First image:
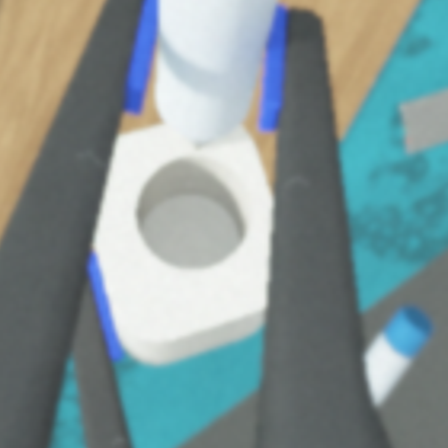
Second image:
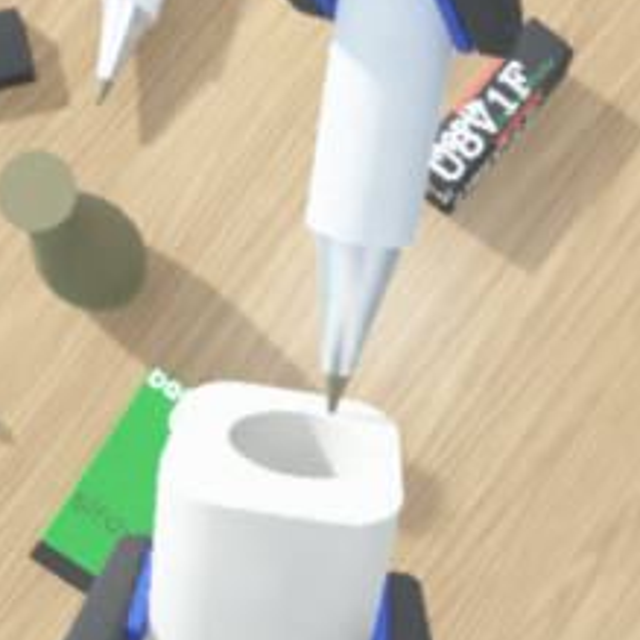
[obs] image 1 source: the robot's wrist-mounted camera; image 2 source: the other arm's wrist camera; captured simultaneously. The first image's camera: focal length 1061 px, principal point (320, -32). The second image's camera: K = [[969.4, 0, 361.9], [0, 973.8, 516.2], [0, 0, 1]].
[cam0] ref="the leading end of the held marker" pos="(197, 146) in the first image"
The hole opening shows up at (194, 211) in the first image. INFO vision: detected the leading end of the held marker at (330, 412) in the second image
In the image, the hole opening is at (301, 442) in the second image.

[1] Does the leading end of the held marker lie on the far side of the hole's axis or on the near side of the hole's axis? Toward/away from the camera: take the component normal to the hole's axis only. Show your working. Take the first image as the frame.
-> The first image: leading end at (197, 146), hole at (194, 211)
The second image: leading end at (330, 412), hole at (301, 442)
Let g be the gap along the axis, d the offset away from the first image's camera, and s the offset to the right in the first image
s ≈ -1.1 mm
In the first image it looks 11.1 mm out along the axis: 0.24 g + 0.97 d + 0.01 s = 11.1
In the second image it looks 5.0 mm out along the axis: 0.9 g + 0.41 d - 0.18 s = 5.0
Solving: g = 0.1 mm, d = 11.4 mm
So: far side
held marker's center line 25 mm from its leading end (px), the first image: (204, 97)
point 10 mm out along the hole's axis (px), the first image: (196, 196)
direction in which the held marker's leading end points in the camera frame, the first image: [-0.14, 0.45, 0.88]
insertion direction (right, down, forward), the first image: [-0.14, 0.45, 0.88]
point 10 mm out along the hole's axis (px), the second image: (312, 373)
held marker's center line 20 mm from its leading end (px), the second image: (353, 276)
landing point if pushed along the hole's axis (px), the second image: (330, 413)
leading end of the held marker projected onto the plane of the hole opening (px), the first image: (197, 146)

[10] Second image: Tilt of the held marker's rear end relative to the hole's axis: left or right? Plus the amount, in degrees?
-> 0 deg

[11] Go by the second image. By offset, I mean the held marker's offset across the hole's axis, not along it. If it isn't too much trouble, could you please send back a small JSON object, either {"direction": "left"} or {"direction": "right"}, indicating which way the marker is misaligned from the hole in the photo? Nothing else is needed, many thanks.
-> {"direction": "right"}

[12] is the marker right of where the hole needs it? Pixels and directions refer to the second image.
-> yes
